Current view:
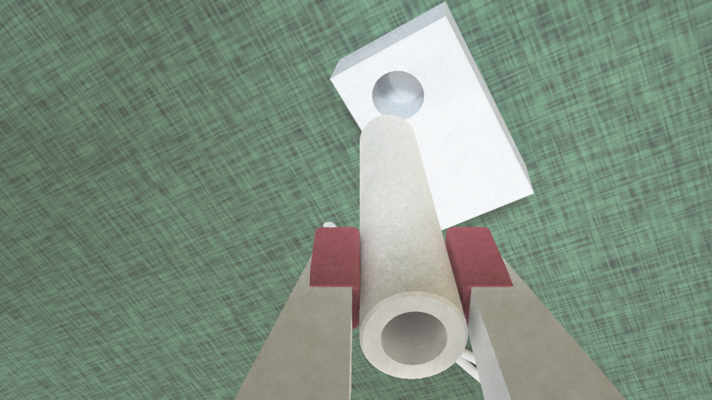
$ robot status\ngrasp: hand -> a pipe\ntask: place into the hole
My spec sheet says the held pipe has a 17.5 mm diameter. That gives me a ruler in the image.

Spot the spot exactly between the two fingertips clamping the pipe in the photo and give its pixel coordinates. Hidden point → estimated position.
(402, 245)
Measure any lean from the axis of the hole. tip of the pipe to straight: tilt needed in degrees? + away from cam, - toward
-6.5°
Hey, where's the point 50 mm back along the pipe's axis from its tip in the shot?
(397, 213)
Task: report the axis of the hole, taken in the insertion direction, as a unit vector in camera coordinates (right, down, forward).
[0.12, -0.50, 0.86]
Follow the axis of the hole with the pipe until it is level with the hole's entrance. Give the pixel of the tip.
(396, 95)
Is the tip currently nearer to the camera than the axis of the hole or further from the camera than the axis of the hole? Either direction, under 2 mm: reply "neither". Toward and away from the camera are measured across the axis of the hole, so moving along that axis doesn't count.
neither
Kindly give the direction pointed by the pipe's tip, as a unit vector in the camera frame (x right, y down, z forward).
[0.00, -0.42, 0.91]
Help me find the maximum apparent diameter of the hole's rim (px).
52 px
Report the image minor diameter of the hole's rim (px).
49 px
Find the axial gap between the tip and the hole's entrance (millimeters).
40.9 mm
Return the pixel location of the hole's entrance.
(397, 96)
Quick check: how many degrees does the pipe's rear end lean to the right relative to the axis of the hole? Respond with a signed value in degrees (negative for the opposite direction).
6.0
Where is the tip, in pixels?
(387, 141)
